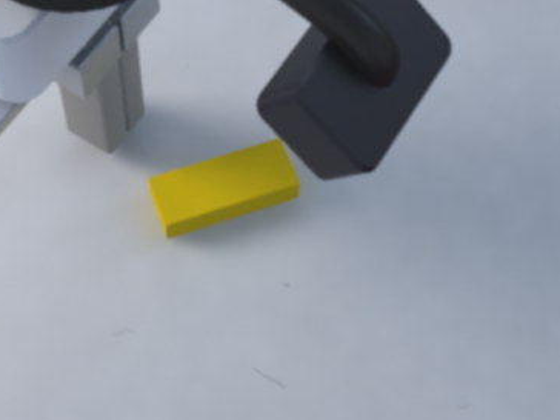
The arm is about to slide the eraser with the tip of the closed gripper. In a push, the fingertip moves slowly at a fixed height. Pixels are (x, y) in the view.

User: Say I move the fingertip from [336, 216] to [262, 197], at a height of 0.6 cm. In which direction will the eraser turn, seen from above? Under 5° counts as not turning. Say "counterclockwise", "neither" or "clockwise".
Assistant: counterclockwise
